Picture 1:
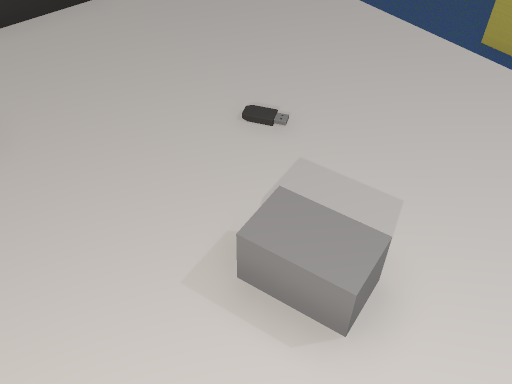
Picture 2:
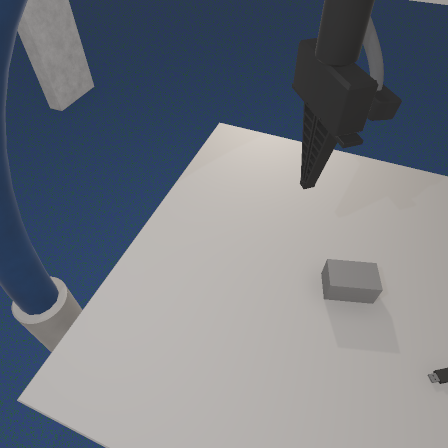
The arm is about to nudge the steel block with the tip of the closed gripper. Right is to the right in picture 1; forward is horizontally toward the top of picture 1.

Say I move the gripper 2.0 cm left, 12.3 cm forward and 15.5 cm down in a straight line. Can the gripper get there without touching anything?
Yes
